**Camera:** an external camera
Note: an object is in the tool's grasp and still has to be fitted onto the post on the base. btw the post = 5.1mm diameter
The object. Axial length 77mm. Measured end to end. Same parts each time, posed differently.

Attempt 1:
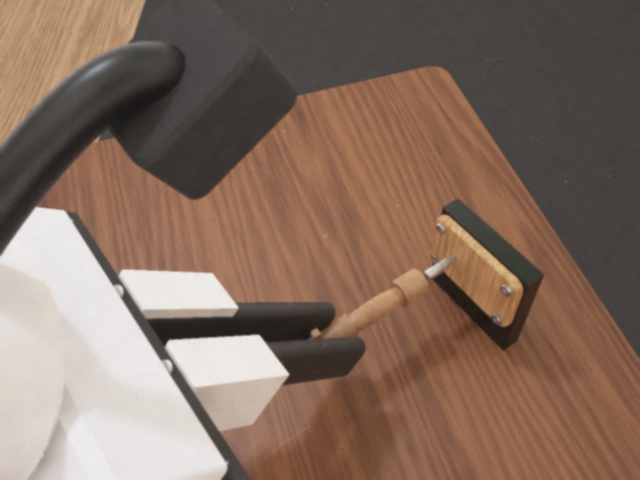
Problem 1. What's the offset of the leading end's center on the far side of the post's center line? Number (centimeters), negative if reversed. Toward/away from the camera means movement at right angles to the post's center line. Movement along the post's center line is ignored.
0.00
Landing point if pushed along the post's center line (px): (425, 277)
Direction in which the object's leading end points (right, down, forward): [0.81, -0.48, 0.34]

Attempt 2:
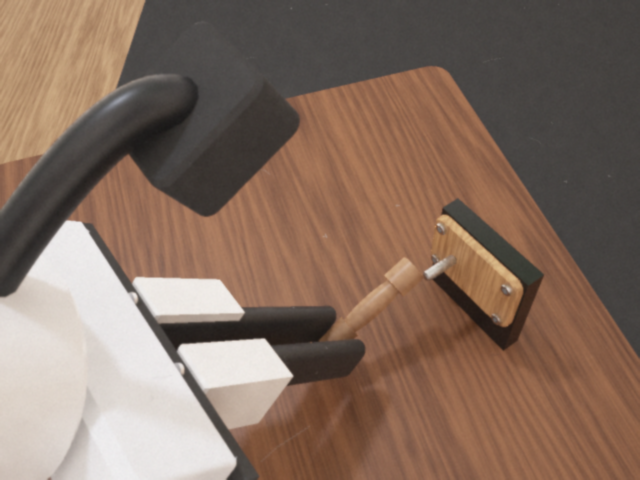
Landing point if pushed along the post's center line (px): (418, 264)
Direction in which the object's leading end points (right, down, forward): [0.74, -0.67, 0.02]

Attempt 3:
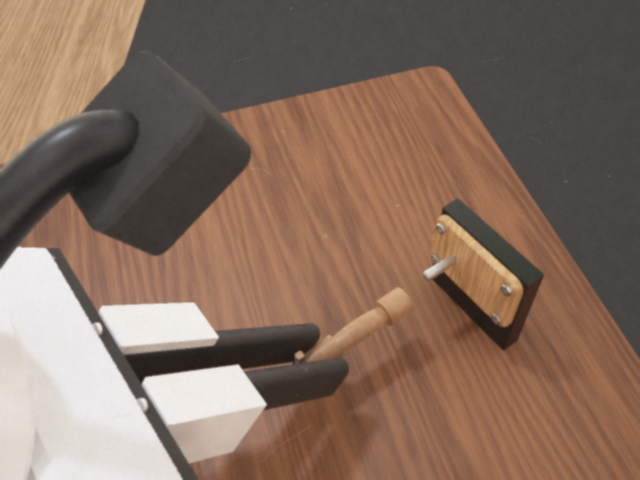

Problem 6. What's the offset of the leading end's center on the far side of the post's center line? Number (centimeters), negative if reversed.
+0.83
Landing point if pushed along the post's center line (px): (422, 287)
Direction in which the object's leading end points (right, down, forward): [0.81, -0.50, 0.31]

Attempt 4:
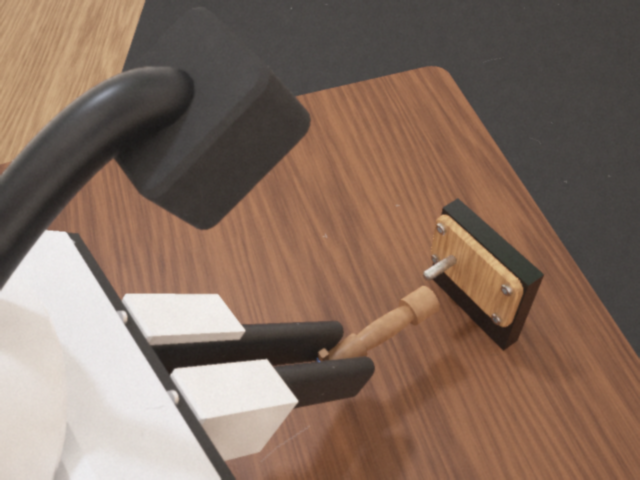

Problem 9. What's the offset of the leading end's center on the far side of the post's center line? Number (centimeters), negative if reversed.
-0.58
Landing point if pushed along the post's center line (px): (440, 291)
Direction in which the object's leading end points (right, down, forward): [0.82, -0.47, 0.33]
